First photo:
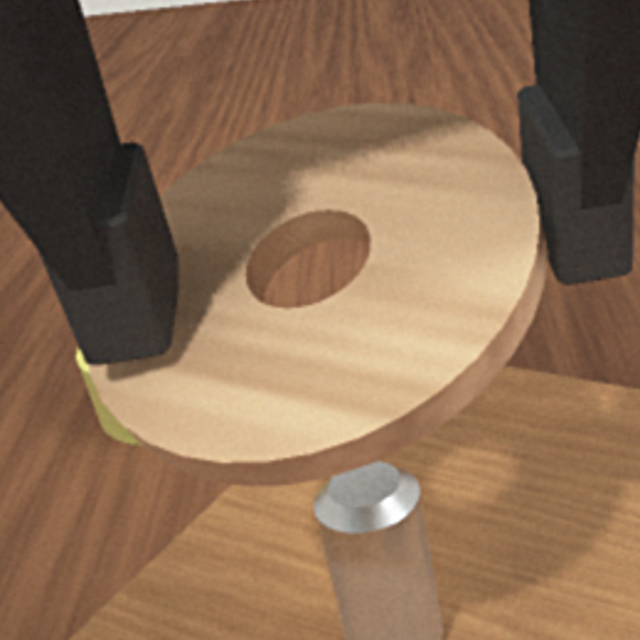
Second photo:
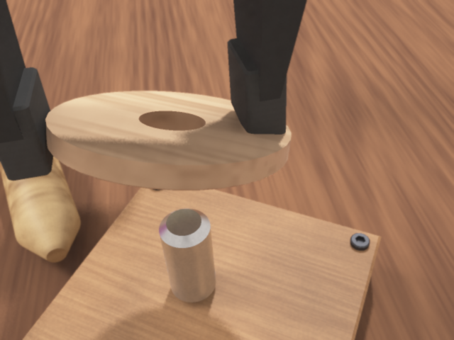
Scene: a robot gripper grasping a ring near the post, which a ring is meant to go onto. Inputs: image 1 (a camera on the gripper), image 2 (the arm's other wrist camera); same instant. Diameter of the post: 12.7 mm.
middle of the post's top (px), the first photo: (364,483)
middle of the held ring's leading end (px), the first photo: (324,286)
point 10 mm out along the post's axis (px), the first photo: (350,414)
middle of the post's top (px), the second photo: (183,222)
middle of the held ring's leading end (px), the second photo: (171,141)
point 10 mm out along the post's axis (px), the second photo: (179,193)
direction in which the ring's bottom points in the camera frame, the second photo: [-0.10, 0.92, 0.38]
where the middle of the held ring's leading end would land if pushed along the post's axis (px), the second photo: (184,224)
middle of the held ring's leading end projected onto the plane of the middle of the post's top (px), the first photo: (363,479)
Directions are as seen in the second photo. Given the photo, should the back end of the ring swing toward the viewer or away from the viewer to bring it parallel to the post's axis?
toward
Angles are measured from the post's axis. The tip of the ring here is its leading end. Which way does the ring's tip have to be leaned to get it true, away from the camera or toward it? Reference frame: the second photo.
Away
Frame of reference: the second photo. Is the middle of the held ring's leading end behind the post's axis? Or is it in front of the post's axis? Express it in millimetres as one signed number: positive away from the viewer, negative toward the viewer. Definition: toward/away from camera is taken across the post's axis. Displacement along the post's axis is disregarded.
-0.7
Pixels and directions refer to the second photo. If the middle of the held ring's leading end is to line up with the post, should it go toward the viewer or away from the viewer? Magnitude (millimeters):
away, 0.7 mm
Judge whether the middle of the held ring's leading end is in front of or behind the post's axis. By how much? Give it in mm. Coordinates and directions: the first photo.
behind, 0.8 mm
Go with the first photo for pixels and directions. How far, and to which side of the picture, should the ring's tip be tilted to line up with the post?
13.0° to the left
